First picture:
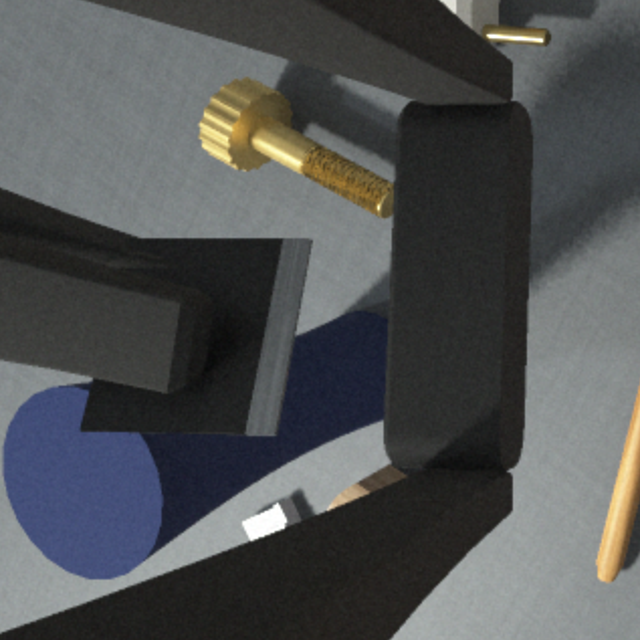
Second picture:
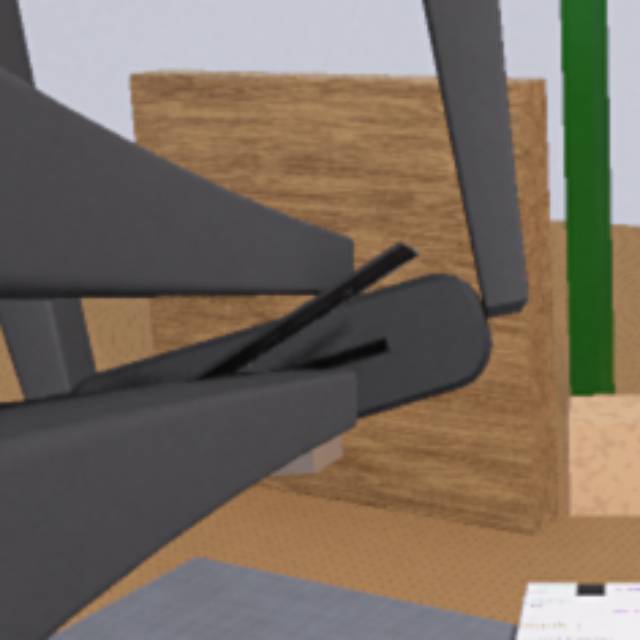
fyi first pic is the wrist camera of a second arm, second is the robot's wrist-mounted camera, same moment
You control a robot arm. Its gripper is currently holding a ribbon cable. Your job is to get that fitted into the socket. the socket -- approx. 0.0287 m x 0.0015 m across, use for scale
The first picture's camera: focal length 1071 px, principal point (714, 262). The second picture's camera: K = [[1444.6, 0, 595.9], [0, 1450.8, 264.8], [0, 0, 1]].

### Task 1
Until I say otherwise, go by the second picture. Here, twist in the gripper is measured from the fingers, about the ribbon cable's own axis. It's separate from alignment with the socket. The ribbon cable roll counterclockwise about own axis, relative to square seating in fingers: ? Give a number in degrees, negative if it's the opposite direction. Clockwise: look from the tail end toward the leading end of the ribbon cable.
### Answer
32
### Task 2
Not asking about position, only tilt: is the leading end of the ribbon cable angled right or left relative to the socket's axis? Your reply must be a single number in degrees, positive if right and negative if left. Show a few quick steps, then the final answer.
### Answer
Leading end at (311, 321)
20 mm back along its center line: (283, 325)
If it were straight, that would be at (283, 324)
The difference has a component of 0.6 px right
At about 10.48 px/mm, that's 0.6 / 10.48 = 0.1 mm
Its tail end leans asin(0.1 / 20) = 0° that way
So: 0
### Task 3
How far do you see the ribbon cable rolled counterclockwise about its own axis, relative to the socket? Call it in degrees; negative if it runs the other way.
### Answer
17
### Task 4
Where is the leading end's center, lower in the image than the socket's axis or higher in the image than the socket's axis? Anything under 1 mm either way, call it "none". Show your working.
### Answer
Leading end at (311, 321), socket at (269, 380)
Gap along the axis ≈ 13.3 mm
Pushed straight in, it lands at (326, 320)
Its miss has a component of 60.4 px toward the top of the picture
Scale that way ≈ 8.43 px/mm
Offset = 60.4 / 8.43 = 7.2 mm
So: Higher
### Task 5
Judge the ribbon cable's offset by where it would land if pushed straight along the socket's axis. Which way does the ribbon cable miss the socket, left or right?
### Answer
right
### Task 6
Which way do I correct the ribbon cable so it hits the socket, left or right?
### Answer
left
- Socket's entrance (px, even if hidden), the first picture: (405, 275)
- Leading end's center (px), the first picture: (294, 333)
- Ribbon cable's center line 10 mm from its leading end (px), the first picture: (223, 332)
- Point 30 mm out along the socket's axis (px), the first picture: (199, 273)
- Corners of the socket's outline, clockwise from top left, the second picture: (149, 410), (384, 340), (387, 351), (153, 422)
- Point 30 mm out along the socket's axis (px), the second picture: (218, 397)
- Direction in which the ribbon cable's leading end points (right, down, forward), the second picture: [-0.06, 0.02, 1.00]
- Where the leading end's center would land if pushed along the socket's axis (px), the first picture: (390, 335)
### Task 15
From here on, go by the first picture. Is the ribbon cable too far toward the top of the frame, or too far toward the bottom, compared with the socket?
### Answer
Too far toward the bottom
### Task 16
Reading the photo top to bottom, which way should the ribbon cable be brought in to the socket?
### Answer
Toward the top
